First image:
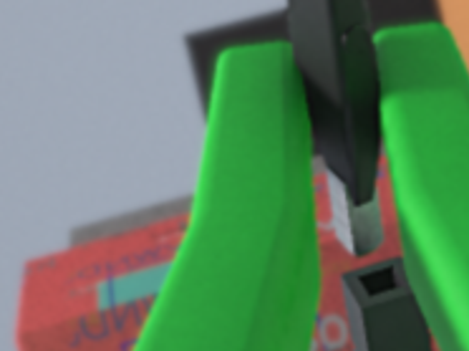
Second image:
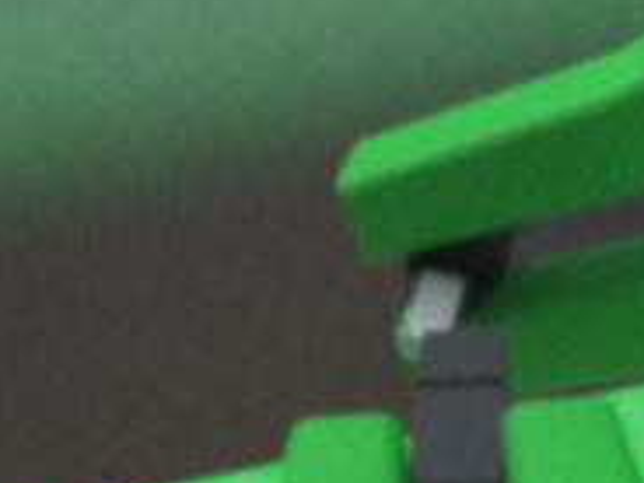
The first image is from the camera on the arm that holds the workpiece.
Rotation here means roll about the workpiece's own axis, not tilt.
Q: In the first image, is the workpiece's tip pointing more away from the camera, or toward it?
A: Away
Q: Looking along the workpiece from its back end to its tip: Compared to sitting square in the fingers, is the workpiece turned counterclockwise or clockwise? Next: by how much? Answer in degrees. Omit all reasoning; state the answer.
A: 26 degrees counterclockwise
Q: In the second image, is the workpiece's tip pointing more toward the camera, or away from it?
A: Toward
